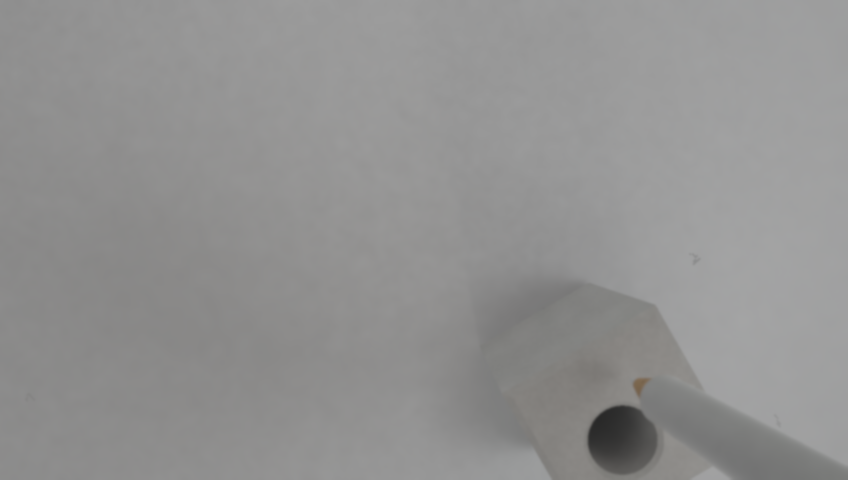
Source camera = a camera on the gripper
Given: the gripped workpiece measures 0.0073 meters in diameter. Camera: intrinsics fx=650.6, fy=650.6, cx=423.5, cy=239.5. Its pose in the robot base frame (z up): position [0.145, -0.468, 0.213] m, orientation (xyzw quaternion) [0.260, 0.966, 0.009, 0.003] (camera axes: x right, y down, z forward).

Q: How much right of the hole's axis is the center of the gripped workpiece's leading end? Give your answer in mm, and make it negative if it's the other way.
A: 0.3

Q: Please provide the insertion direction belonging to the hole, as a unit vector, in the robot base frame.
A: [0.00, 0.00, -1.00]

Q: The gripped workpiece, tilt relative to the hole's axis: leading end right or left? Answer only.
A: Left

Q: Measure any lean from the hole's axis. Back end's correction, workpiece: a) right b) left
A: b

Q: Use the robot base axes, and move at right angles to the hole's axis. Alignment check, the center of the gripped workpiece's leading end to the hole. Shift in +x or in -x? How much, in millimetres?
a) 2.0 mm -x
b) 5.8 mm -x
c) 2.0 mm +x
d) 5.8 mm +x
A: d

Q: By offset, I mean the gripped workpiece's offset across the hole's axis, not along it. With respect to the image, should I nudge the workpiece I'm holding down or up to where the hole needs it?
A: down

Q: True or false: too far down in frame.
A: False

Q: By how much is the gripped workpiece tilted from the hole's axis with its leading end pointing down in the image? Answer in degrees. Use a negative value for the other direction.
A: 0

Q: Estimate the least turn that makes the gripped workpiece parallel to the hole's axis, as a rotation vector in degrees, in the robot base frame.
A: [2, 3, 0]

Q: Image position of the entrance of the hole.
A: (623, 441)

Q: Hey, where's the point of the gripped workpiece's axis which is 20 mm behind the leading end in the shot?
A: (690, 416)

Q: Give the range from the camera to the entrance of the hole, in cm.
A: 11.9 cm

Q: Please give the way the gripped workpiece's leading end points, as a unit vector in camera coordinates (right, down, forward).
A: [-0.07, -0.02, 1.00]

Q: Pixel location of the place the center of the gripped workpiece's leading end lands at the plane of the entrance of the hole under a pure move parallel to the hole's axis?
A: (626, 375)
